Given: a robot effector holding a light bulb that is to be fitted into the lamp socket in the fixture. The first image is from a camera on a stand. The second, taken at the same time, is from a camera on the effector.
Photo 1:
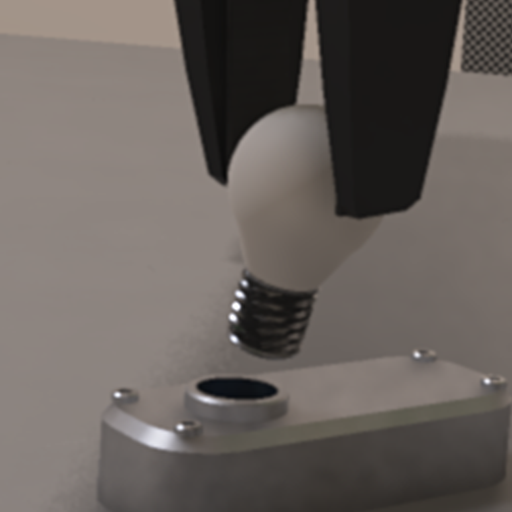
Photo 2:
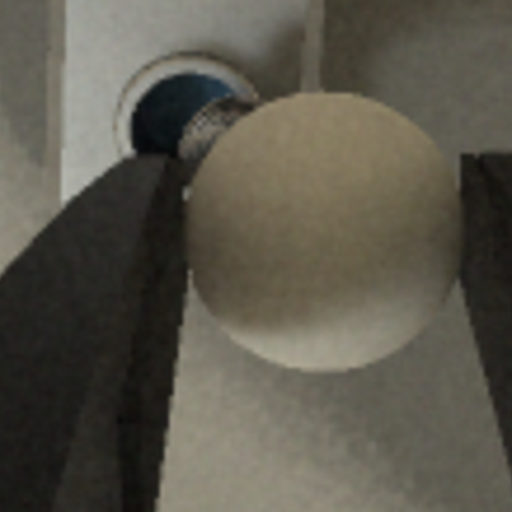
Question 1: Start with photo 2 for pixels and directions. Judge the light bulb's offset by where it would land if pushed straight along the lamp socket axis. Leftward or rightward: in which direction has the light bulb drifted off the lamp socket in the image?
Rightward

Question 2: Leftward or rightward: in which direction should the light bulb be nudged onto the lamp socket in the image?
Leftward

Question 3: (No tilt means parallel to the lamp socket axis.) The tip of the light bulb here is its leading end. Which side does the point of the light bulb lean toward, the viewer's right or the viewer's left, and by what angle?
The viewer's left, 17°

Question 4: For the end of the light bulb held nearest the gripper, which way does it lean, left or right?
right

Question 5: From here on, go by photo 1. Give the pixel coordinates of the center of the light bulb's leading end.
(263, 340)

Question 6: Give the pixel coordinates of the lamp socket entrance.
(237, 388)

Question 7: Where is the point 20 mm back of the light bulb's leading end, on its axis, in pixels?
(297, 223)

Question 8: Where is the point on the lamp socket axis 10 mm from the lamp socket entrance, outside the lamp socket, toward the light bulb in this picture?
(241, 324)

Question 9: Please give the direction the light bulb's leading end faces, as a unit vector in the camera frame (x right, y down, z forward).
[-0.25, 0.91, 0.33]

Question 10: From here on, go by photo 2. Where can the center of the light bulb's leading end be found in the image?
(235, 149)

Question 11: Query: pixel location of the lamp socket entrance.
(190, 131)

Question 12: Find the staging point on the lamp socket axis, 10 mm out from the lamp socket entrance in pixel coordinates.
(186, 158)

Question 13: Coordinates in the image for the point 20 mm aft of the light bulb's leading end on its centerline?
(300, 208)

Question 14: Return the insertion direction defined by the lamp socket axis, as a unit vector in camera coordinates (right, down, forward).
[-0.12, -0.26, 0.96]

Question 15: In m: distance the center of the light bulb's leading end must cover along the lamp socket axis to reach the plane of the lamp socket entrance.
0.0086 m

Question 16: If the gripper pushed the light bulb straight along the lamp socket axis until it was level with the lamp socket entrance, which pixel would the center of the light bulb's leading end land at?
(237, 126)

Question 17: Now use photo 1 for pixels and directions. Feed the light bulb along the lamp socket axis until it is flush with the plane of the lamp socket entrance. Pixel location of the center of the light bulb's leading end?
(259, 396)
